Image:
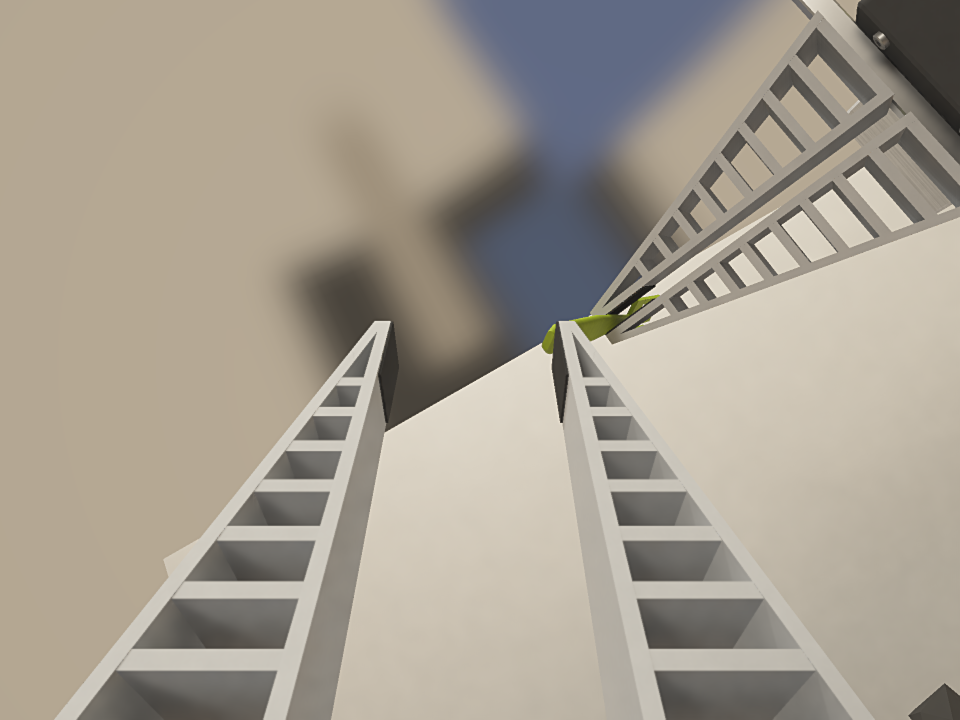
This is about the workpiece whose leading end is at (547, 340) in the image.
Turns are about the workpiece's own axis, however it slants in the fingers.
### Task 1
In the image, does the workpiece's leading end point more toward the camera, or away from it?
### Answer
Toward

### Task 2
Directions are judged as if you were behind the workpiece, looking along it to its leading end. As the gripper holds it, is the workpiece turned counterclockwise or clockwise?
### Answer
Clockwise
